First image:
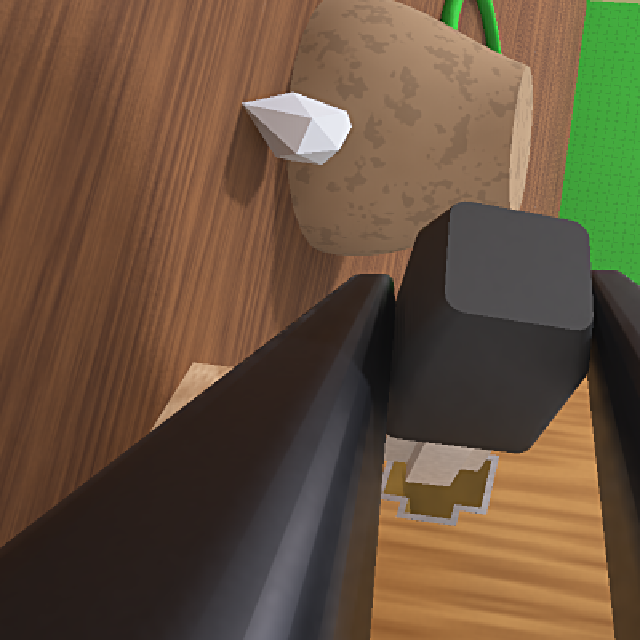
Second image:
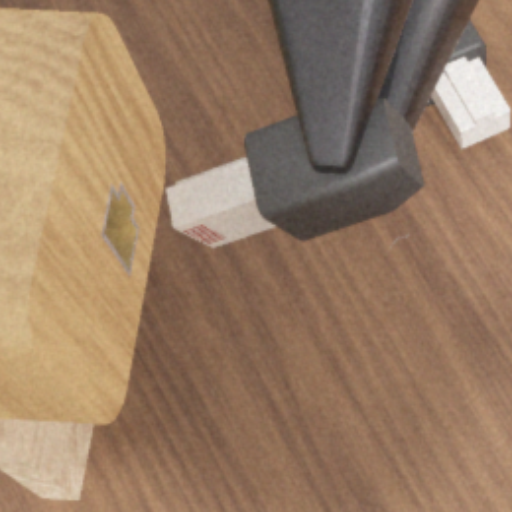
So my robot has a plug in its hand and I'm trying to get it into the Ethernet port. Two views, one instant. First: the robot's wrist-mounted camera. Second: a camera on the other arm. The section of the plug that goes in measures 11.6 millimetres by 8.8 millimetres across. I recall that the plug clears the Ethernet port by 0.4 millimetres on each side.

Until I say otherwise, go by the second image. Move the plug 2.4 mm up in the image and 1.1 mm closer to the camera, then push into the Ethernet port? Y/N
No. That move goes the wrong way. Tilt the plug's rear end 20 degrees down in the image and 10 degrees farther from the camera, pivoting on its tip. Turn it 11 degrees clockwise, as seen from its rear end. Shift the plug 2.4 mm down in the image and 1.1 mm closer to the camera. Then guide it straight in.

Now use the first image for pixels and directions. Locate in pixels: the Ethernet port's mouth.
[438, 476]

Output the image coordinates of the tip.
[430, 439]

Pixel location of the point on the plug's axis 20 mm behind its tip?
[470, 360]

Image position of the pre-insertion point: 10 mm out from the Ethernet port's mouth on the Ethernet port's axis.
[434, 424]

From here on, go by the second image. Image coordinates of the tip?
[189, 219]

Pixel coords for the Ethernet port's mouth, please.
[120, 231]

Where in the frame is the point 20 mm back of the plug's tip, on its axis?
[301, 180]

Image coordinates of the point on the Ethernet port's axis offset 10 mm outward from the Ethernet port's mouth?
[183, 234]

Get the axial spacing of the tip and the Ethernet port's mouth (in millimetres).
10.5

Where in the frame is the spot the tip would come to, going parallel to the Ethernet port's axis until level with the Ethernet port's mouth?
[123, 216]

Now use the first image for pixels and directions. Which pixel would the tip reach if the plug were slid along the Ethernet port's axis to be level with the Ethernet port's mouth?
[434, 494]

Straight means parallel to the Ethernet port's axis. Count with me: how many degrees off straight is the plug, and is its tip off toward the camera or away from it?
18 degrees, away from the camera.
